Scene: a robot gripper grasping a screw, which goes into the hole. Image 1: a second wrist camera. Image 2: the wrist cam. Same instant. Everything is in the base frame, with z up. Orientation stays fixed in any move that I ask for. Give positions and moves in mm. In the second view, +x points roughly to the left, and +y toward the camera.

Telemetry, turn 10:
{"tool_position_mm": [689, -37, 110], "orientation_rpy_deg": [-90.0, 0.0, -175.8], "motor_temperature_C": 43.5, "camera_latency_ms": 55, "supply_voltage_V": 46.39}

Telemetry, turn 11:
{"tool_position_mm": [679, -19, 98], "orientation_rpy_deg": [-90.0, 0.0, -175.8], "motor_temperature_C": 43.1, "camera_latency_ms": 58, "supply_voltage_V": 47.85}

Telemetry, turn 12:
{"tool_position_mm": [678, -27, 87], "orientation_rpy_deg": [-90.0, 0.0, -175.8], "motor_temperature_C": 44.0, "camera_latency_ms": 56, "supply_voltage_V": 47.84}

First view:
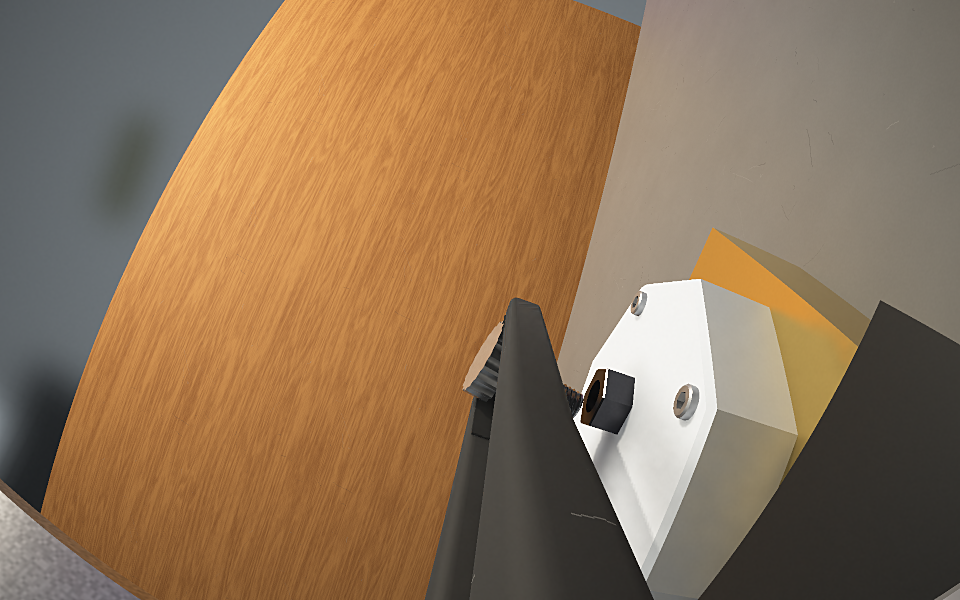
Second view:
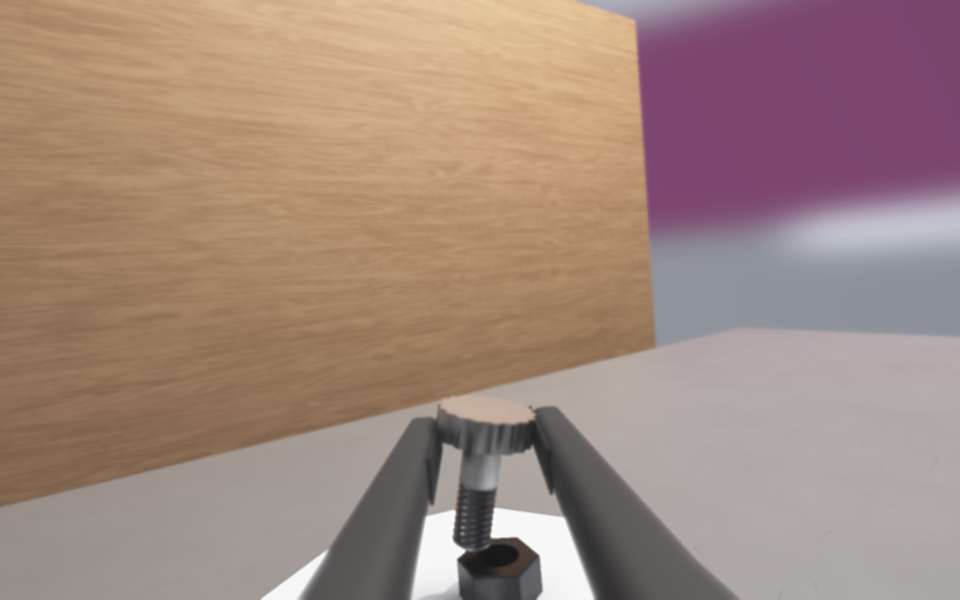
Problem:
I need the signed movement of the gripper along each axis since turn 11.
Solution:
[-1, -8, -11]

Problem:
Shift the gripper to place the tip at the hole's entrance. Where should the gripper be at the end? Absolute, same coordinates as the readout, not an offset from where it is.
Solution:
[673, -26, 85]
